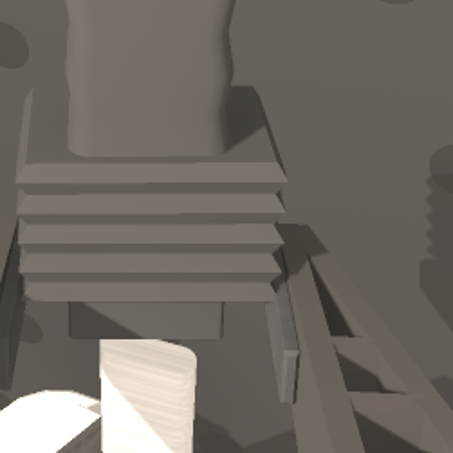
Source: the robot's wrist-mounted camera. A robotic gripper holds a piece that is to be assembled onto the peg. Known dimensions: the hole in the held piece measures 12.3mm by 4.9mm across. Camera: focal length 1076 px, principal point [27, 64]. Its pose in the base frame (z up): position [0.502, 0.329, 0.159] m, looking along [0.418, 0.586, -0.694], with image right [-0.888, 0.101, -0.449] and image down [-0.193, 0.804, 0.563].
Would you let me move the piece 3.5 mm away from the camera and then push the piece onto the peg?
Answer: Not yet. Swing the piece's back end 11 deg toward the camera, pivoting on its leading end. Roll it 20 deg clockwise, as seen from its back end. Then make that move, and slide it straight on.

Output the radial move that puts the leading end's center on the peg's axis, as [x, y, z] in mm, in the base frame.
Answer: [0.8, 0.1, -3.5]

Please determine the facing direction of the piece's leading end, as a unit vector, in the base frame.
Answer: [-0.04, 0.97, 0.22]

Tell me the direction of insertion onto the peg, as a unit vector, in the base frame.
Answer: [0.03, 1.00, 0.04]

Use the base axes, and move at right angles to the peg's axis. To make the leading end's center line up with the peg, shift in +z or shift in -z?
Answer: -z

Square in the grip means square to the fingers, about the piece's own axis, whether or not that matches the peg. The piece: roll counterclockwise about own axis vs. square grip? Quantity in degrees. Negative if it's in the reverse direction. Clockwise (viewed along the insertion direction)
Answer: 3
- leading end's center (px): [143, 316]
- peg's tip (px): [147, 351]
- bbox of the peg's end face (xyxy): [99, 329, 196, 373]
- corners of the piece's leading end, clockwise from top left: [69, 292], [214, 292], [223, 341], [68, 341]
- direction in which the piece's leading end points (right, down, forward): [0.03, 0.91, 0.40]
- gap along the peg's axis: 9.8 mm
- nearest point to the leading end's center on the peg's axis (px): [148, 291]
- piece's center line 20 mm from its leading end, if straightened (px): [145, 174]
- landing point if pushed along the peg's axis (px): [143, 375]
